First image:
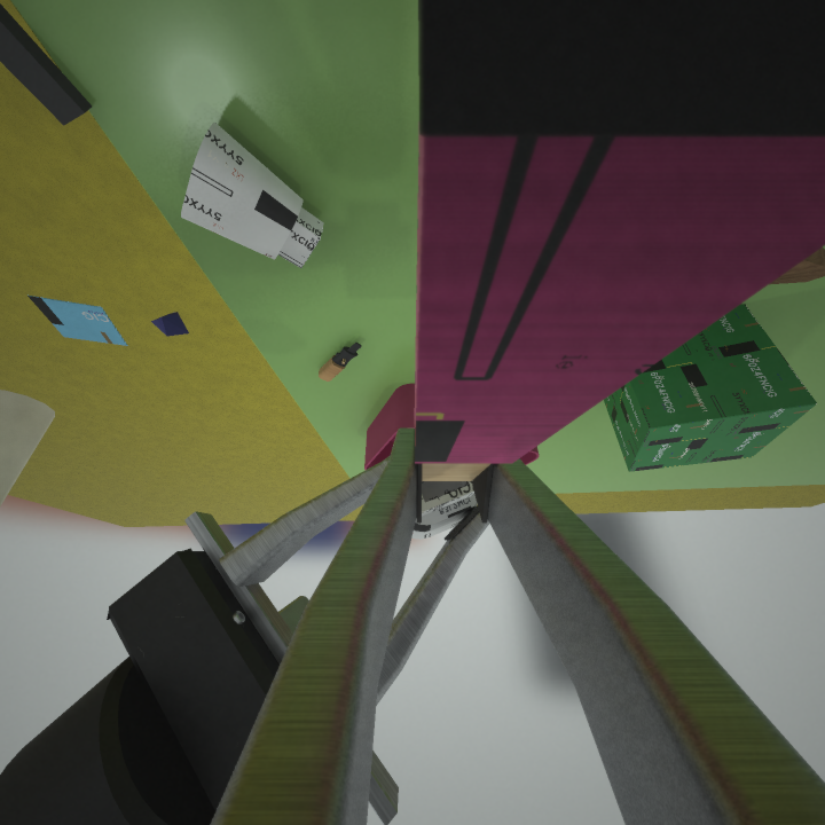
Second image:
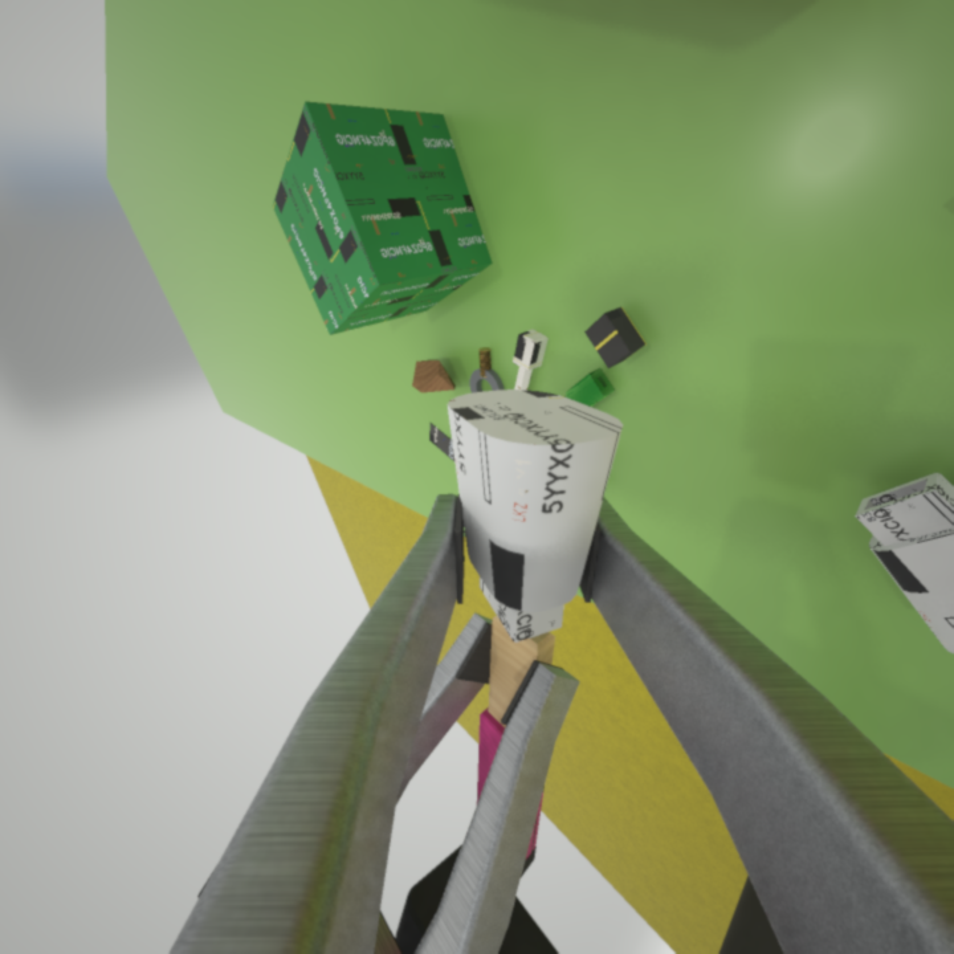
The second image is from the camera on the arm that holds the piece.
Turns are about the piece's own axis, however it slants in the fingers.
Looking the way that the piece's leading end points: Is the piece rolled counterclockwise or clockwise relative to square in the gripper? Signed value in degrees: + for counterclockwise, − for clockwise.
+21.8
